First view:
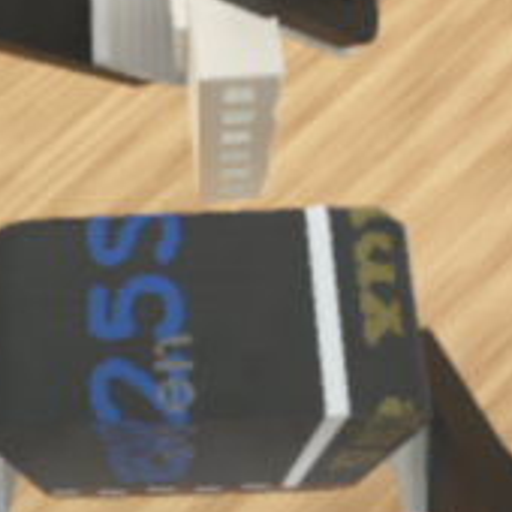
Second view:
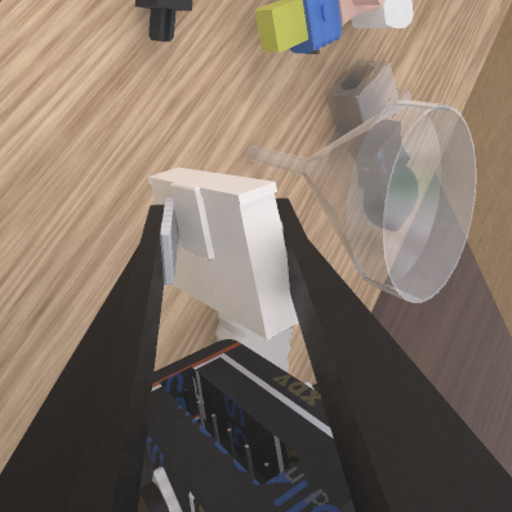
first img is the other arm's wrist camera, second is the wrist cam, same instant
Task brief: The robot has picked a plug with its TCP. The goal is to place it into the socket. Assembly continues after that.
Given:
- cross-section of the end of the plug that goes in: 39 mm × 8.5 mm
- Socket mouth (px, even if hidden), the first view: [164, 305]
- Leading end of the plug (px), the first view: [236, 146]
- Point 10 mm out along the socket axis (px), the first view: [160, 212]
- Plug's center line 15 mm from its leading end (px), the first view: [221, 29]
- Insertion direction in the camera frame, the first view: [0.02, 0.88, -0.47]
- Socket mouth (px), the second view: [219, 414]
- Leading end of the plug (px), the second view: [228, 301]
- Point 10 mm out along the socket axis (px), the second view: [211, 365]
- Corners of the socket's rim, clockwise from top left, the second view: [158, 382], [191, 366], [301, 458], [261, 485]
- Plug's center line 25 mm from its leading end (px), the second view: [205, 191]
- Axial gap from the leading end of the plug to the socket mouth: 18.7 mm
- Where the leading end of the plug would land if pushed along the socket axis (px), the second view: [242, 386]
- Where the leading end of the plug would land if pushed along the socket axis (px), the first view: [248, 312]
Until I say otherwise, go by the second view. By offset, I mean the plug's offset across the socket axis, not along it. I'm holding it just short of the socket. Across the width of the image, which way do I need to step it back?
To the left.
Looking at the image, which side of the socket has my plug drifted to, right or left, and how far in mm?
Right, 5.7 mm
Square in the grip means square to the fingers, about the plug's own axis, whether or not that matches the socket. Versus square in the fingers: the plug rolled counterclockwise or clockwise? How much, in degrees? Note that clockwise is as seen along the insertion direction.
Counterclockwise, 31.5 deg
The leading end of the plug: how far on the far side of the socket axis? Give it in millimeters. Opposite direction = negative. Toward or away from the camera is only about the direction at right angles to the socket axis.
+8.2
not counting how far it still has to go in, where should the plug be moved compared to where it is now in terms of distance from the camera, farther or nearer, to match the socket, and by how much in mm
nearer, 8.2 mm
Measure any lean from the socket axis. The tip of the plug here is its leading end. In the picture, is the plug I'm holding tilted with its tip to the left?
No
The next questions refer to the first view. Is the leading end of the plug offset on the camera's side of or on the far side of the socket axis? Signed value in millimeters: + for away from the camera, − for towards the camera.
+4.7
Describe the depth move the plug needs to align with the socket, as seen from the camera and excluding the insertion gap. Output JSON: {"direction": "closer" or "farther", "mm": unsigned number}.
{"direction": "closer", "mm": 4.7}
